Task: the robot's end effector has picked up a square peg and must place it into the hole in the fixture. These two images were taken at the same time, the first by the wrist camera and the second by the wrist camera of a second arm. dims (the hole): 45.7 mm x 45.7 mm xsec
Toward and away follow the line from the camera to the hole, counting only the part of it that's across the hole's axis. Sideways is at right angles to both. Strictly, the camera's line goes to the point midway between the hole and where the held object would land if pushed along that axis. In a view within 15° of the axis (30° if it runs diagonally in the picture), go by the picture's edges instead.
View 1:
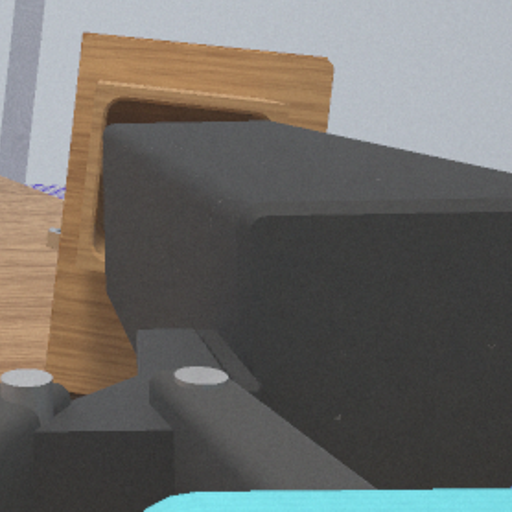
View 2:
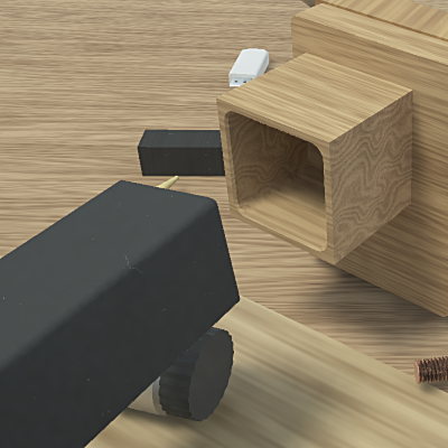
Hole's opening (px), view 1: [180, 187]
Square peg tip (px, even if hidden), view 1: [192, 210]
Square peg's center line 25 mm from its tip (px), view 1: [217, 229]
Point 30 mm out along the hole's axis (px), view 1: [187, 203]
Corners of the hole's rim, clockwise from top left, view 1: [108, 98], [273, 117], [254, 279], [90, 256]
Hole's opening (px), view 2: [275, 182]
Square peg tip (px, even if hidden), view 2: [181, 239]
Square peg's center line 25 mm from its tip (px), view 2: [128, 282]
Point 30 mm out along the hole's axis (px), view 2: [216, 220]
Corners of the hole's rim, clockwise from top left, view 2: [224, 110], [320, 148], [325, 252], [236, 211]
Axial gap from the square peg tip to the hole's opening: 45.2 mm
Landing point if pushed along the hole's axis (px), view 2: [275, 180]
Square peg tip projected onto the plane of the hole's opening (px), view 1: [180, 185]
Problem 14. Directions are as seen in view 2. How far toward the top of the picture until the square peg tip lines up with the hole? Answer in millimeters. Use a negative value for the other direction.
-0.6
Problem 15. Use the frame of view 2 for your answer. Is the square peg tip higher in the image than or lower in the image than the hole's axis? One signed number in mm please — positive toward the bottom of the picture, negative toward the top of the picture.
-0.6
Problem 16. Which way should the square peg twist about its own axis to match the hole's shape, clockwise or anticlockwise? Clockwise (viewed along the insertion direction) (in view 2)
Clockwise
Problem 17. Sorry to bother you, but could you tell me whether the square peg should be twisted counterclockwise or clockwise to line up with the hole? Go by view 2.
Clockwise
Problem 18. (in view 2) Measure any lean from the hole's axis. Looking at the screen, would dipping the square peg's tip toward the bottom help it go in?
Yes
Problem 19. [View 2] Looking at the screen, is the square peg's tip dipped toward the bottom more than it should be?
No
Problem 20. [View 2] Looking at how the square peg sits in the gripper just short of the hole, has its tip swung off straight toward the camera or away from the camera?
Its tip has swung 6° away from the camera.
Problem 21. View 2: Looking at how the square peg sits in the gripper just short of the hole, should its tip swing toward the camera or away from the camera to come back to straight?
Its tip should swing 6° toward the camera.
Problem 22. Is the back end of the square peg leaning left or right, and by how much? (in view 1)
Right, 8°
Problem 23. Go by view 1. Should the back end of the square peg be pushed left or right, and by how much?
Left, 8°
